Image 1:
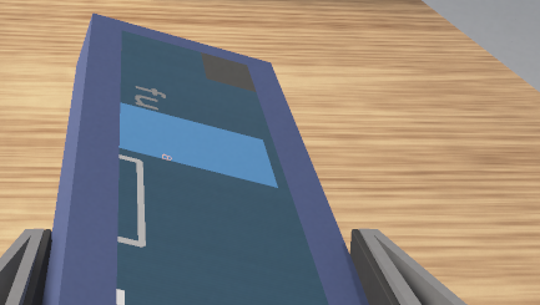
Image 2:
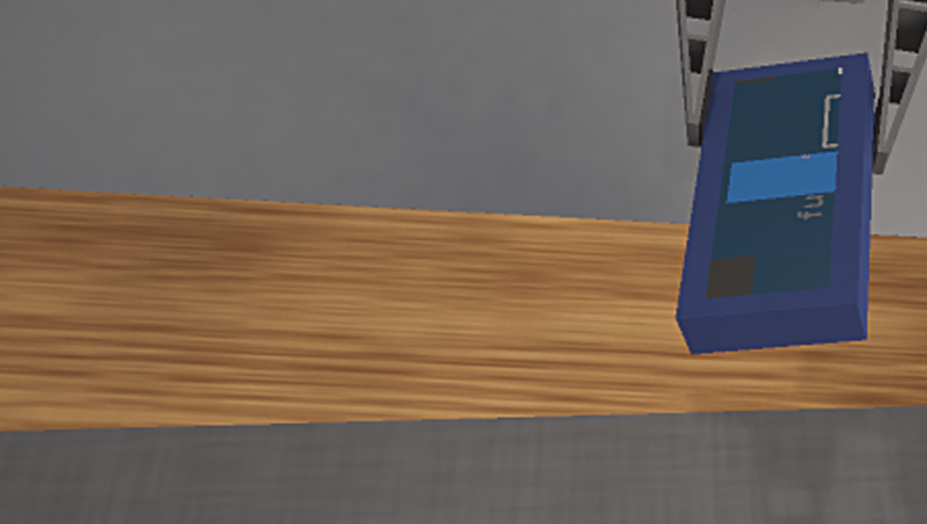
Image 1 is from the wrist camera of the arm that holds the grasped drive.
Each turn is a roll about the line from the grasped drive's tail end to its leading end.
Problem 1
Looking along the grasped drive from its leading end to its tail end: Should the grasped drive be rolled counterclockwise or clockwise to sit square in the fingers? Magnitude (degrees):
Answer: Clockwise, 17.8 degrees
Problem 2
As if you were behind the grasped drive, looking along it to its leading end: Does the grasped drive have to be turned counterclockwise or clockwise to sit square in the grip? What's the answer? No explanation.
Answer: Counterclockwise
